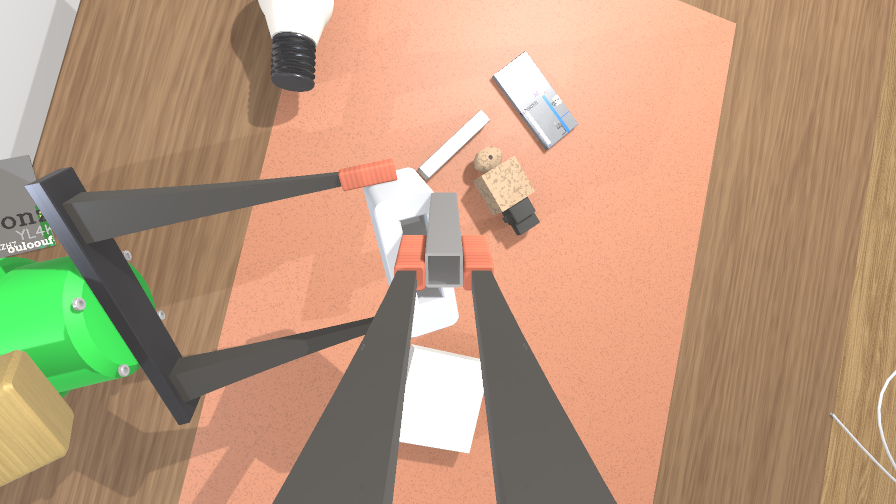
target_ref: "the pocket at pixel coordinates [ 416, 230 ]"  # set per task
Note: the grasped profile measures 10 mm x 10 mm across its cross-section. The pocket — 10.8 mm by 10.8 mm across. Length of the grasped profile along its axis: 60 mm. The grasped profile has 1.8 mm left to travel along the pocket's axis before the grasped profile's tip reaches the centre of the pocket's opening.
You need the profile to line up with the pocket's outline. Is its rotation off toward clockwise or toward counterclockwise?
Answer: It's off toward clockwise.
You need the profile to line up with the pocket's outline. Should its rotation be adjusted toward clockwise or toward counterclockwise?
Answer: It should be adjusted toward counterclockwise.
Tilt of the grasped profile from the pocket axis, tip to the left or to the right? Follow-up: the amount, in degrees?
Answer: 16° right
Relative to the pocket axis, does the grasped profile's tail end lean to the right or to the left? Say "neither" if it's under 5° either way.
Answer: Left
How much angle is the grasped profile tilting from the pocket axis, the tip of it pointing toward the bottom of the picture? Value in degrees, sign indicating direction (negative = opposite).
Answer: 3
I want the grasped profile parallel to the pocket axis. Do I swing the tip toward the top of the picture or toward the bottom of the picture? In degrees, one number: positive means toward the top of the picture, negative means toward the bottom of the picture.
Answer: 3
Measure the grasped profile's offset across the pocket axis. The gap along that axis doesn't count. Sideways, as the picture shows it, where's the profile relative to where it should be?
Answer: Too far right
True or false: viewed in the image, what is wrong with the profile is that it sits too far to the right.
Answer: True
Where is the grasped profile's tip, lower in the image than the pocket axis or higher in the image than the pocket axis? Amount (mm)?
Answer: 10 mm higher
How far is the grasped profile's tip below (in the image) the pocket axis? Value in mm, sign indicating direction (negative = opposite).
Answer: -10
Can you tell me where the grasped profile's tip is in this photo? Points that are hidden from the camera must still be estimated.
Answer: [443, 205]
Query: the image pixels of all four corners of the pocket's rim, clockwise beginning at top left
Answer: [400, 221], [426, 214], [431, 238], [406, 245]
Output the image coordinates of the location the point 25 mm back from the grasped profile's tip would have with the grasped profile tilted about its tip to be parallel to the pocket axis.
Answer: [464, 229]
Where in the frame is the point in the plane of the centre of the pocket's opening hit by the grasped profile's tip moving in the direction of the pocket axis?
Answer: [442, 203]
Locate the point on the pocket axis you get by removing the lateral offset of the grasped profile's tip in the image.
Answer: [417, 232]
